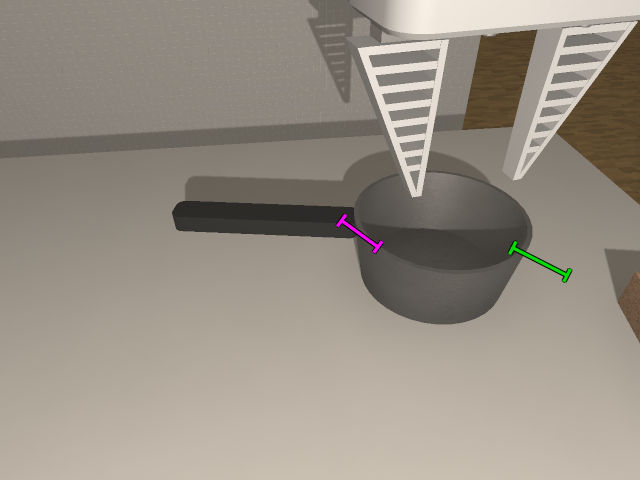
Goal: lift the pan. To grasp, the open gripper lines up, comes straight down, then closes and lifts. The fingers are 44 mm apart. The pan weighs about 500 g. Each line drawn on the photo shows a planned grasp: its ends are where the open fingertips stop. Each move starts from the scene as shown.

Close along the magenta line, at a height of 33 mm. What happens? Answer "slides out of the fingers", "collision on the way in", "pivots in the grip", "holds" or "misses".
pivots in the grip

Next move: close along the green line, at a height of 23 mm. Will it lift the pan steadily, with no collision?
No
